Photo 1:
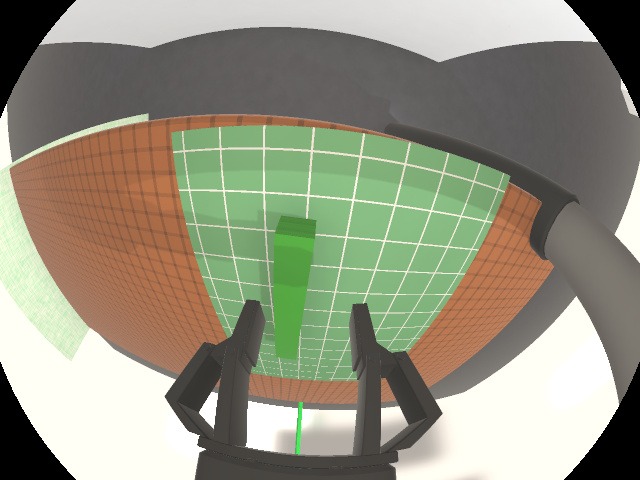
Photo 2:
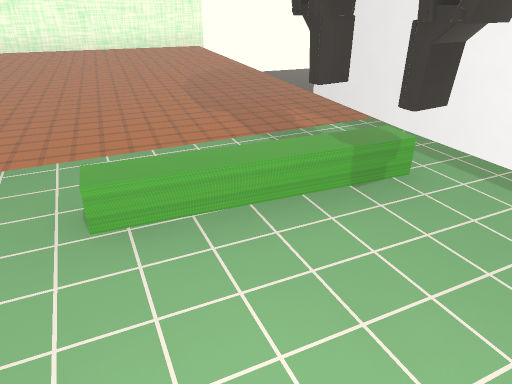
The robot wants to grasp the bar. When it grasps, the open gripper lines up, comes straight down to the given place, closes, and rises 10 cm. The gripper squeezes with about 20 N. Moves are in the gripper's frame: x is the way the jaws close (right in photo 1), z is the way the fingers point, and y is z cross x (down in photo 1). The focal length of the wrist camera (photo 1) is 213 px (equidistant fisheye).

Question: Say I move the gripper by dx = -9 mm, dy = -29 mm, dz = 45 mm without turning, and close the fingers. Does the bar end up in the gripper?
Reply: Yes

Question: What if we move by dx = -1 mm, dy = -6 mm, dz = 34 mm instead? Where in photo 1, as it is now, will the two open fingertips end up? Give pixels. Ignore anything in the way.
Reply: [269, 270] and [345, 271]

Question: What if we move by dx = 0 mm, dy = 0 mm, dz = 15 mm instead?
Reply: [267, 295] and [349, 297]

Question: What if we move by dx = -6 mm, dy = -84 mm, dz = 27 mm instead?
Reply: [242, 172] and [348, 170]

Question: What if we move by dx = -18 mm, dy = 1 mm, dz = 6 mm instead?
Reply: [240, 303] and [322, 308]

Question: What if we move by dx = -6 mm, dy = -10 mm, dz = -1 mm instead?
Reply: [251, 302] and [342, 305]

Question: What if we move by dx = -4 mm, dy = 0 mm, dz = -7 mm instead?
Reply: [254, 319] and [344, 323]
